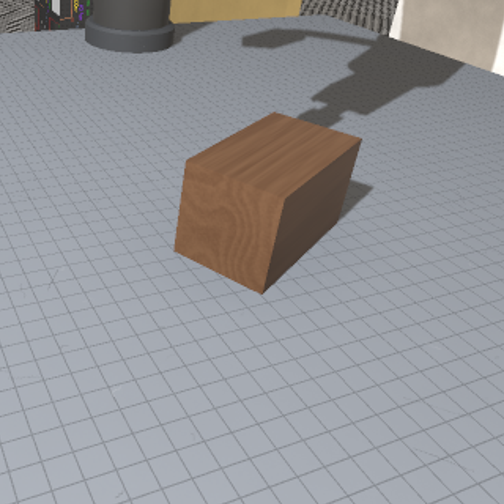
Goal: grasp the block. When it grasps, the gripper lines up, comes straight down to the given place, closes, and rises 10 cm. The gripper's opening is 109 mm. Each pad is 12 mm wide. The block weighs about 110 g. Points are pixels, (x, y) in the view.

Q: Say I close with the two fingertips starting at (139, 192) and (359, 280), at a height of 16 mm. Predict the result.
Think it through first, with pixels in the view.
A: Way in: clear.
The fingers overlap it by 32 mm from their tips.
Width at the pads: 46 mm
Once gripped, the pads press on it head-on.
Weight: about 110 g
Center of mass: (268, 194), 28 mm horizontally from the middle of where it's gripped
The pads can hold that.
Answer: It's held firmly, and lifts cleanly.
